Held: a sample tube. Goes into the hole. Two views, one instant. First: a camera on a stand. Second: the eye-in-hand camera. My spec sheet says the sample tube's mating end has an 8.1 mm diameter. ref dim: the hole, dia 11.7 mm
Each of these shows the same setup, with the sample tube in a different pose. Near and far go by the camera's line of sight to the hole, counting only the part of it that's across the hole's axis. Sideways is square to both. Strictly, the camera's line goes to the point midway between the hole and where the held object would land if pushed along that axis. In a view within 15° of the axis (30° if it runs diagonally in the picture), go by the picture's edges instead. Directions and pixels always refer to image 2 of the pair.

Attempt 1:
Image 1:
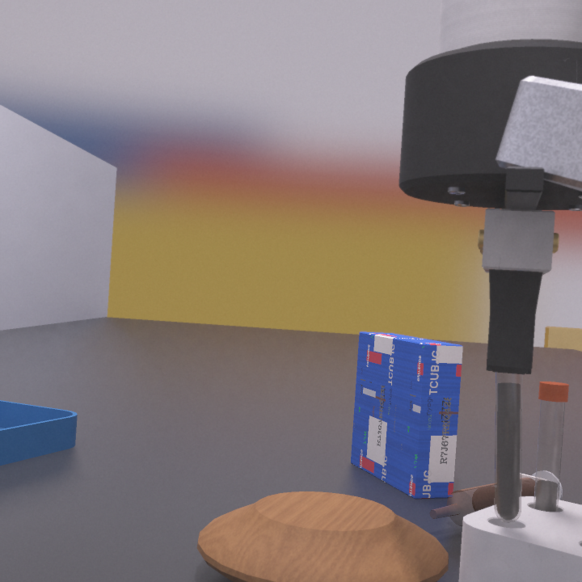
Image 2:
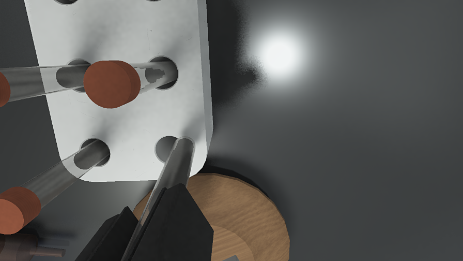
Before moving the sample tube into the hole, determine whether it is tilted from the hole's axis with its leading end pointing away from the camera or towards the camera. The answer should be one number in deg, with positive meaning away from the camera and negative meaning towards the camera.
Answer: 0

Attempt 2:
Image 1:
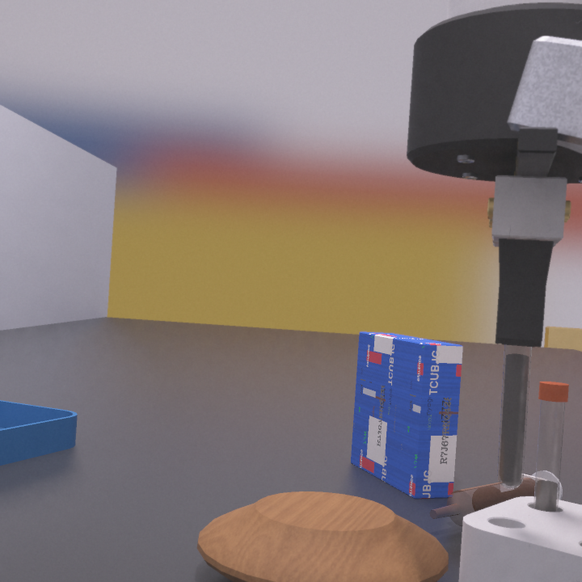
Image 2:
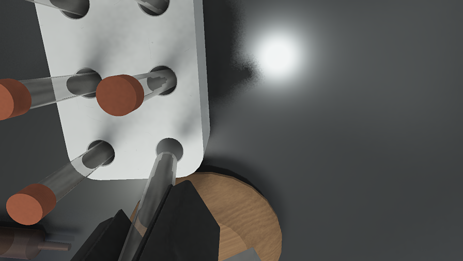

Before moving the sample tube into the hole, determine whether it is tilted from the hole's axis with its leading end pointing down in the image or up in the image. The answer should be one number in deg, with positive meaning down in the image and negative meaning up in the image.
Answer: 5

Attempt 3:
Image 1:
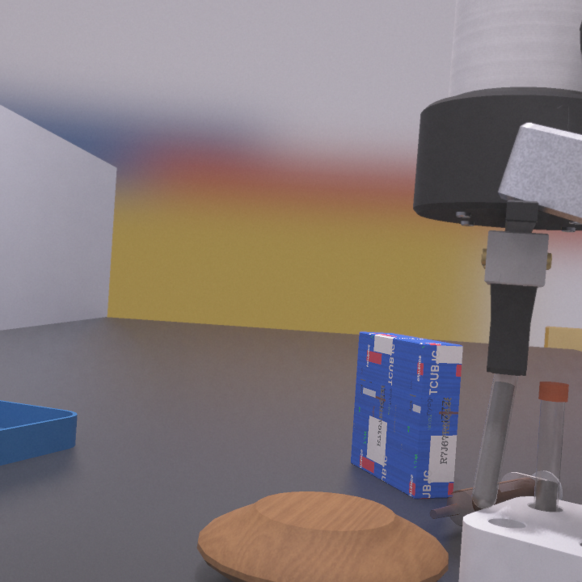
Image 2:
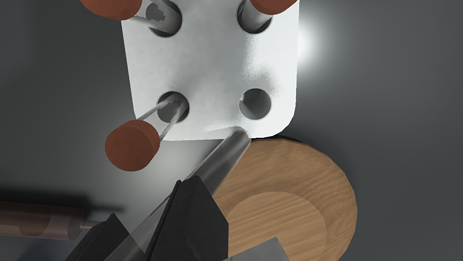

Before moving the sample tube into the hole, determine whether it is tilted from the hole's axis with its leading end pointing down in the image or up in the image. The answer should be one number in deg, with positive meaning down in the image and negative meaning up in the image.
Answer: -3

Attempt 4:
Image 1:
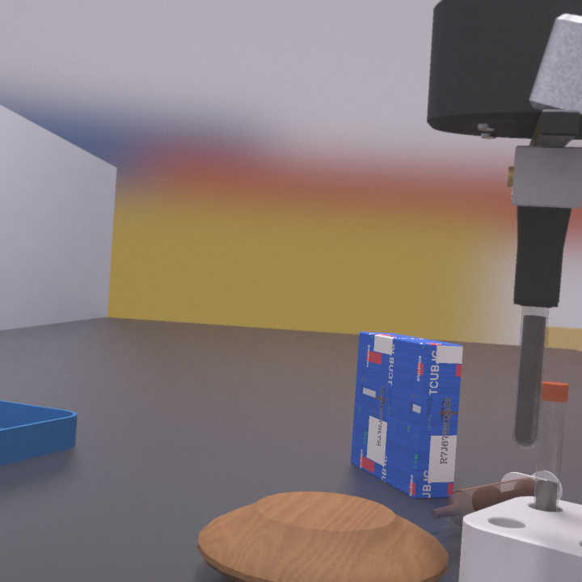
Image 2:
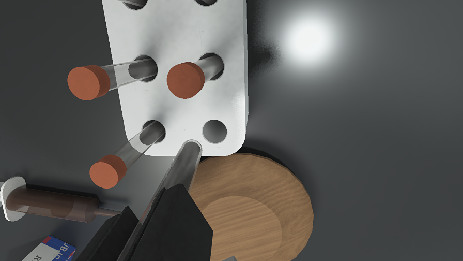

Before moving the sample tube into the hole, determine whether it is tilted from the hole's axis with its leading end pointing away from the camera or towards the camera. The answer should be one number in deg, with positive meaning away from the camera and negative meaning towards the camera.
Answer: 6
